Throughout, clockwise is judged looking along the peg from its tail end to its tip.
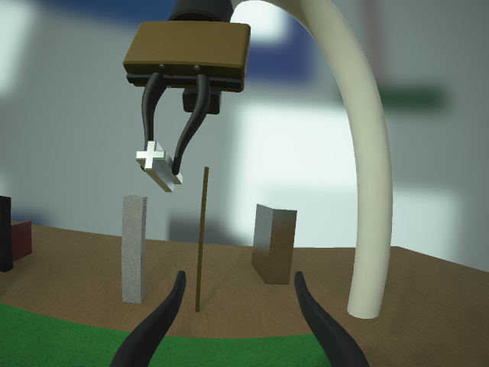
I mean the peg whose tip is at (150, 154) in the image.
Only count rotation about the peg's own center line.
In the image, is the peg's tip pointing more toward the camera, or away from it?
Toward
